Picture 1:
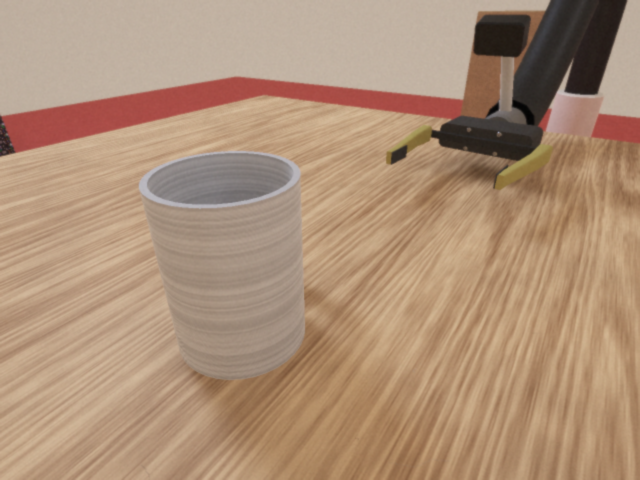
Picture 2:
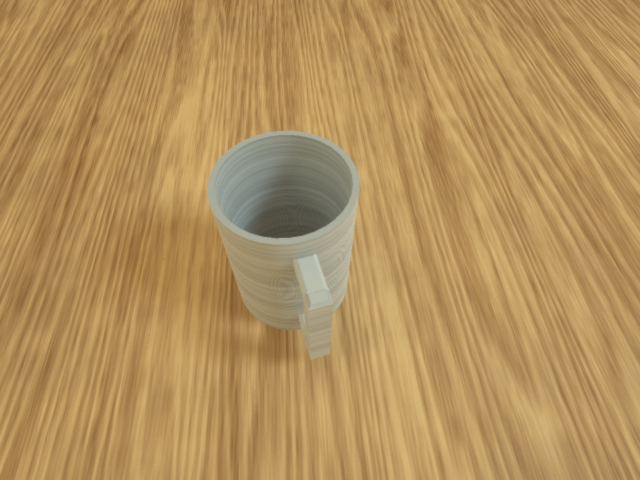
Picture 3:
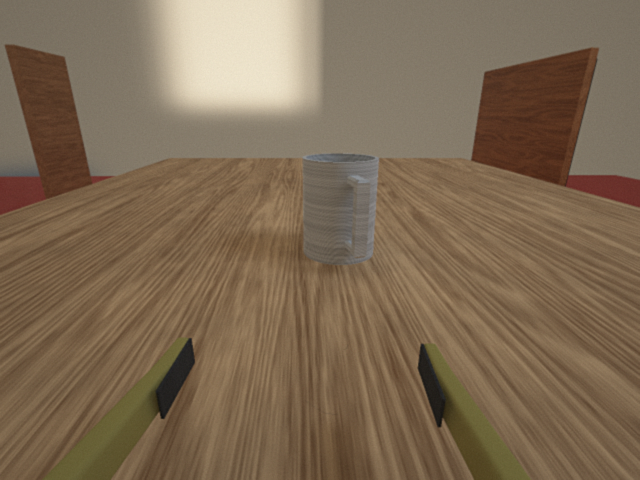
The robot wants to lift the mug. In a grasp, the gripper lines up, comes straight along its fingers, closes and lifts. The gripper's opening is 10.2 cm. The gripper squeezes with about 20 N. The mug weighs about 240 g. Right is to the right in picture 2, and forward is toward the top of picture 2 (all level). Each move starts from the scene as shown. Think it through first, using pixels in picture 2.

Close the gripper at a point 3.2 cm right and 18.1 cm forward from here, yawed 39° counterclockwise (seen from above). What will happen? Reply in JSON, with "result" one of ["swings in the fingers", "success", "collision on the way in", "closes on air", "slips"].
Open fingertips: (229, 383) and (373, 275)
Their height above the table: 4.4 cm
Way in: clear.
The fingers overlap it by 1.5 cm from their tips.
Width at the pads: 1.4 cm
Once gripped, the pads press on it head-on.
Weight: about 240 g
Center of mass: (292, 252)
The pads can hold that.
Answer: {"result": "success"}

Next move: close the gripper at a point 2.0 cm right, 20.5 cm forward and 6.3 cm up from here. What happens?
Open fingertips: (168, 223) and (387, 223)
Their height above the table: 10.7 cm
Way in: clear.
The fingers overlap it by 0.9 cm from their tips.
They only catch its edge, so the first finger pushes it aside.
Answer: A finger catches its edge, and pushes it aside.

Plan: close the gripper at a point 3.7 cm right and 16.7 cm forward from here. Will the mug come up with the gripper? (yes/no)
Open fingertips: (220, 349) and (409, 349)
Their height above the table: 4.4 cm
Way in: clear.
Between the pads: nothing. They close 0.2 cm short of it.
Answer: no

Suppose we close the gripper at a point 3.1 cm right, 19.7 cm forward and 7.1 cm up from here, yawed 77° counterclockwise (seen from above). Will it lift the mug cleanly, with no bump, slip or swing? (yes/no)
Open fingertips: (268, 335) and (326, 148)
Their height above the table: 11.5 cm
Way in: clear.
Between the pads: nothing. They close 0.5 cm to the side of it.
Answer: no

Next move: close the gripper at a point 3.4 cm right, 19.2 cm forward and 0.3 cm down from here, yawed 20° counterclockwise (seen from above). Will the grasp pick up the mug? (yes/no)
Open fingertips: (225, 338) and (390, 283)
Their height above the table: 4.0 cm
Way in: clear.
The fingers overlap it by 2.2 cm from their tips.
Width at the pads: 1.2 cm
Once gripped, the pads press on it head-on.
Weight: about 240 g
Center of mass: (292, 252)
The pads can hold that.
Answer: yes
